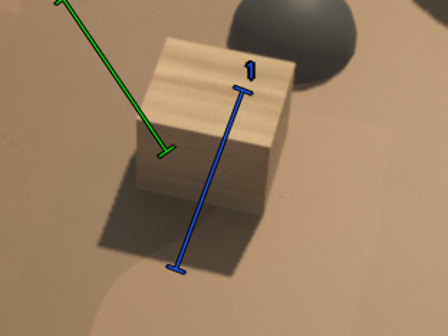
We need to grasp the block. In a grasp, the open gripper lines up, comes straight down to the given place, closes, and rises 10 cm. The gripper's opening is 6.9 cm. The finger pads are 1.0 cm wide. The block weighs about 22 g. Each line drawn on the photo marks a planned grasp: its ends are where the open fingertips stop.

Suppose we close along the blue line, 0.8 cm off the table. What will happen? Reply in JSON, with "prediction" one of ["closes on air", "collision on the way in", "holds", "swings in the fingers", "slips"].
{"prediction": "holds"}
